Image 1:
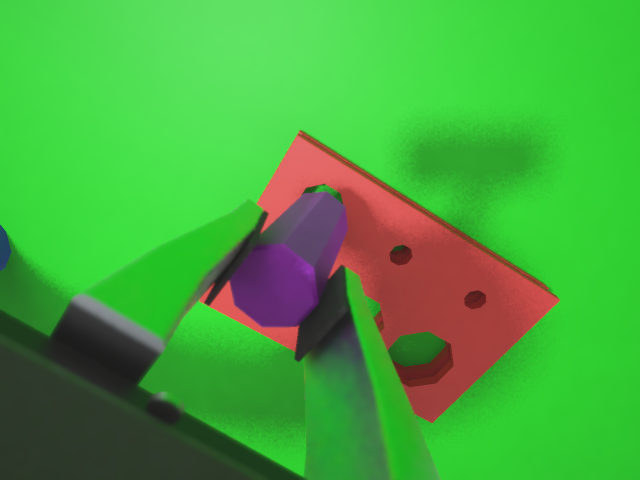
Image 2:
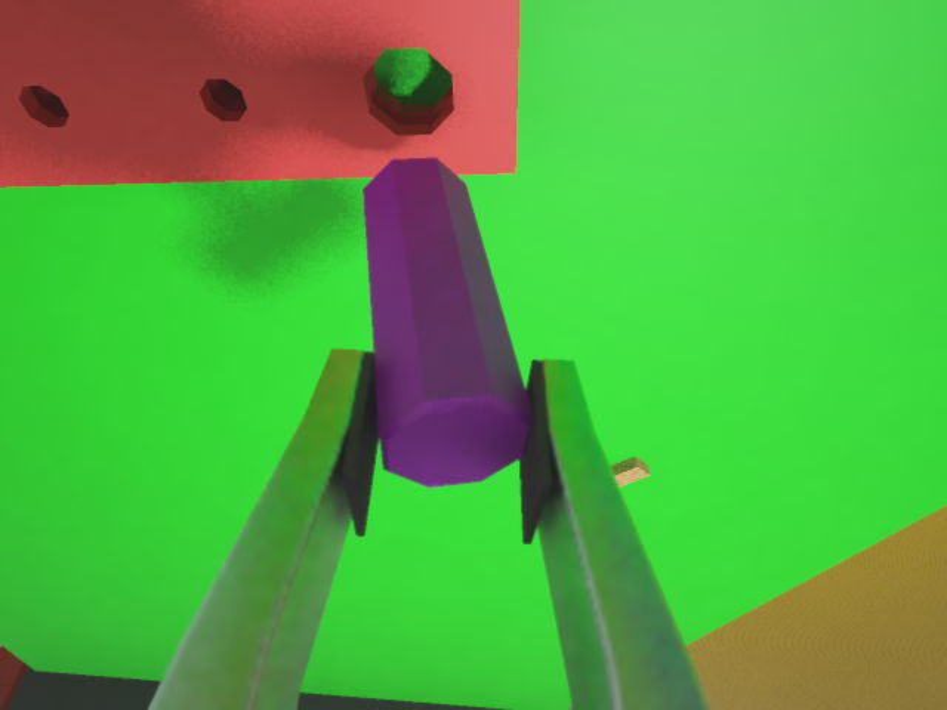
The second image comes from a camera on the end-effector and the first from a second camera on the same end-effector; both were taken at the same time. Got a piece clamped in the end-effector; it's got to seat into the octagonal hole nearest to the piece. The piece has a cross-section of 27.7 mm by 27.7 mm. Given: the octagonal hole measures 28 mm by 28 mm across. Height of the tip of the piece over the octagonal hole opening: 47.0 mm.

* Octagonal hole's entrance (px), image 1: (320, 207)
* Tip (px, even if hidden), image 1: (319, 219)
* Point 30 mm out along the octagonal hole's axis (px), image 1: (319, 225)
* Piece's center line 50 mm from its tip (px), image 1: (295, 254)
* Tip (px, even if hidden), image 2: (414, 202)
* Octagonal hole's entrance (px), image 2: (409, 94)
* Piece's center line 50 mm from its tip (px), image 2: (437, 330)
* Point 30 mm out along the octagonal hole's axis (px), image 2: (400, 142)
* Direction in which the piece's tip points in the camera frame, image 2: [-0.15, -0.72, 0.67]
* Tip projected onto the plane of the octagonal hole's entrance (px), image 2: (426, 119)
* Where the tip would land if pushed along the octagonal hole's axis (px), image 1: (321, 191)
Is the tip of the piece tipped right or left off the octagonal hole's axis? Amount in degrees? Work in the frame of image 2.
Left, 10 degrees
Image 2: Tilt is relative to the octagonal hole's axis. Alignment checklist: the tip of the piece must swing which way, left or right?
right
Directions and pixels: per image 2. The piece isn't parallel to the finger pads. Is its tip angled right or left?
Left
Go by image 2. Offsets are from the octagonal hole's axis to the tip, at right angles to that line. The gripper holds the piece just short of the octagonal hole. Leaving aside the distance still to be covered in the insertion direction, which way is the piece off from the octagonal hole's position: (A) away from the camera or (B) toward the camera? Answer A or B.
A
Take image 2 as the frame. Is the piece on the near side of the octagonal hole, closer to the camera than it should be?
No
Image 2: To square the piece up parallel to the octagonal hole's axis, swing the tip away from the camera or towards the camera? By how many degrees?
Towards, 3 degrees
